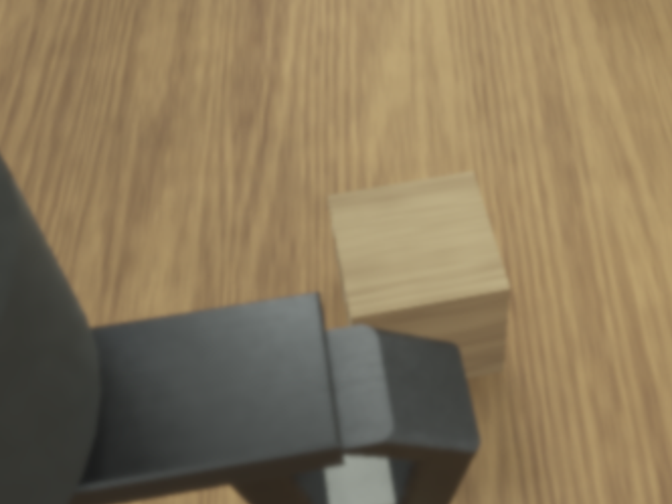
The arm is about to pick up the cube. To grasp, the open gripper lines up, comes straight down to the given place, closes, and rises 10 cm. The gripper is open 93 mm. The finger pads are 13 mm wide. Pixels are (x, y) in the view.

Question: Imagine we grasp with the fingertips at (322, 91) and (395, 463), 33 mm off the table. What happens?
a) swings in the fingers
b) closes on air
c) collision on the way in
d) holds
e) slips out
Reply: b
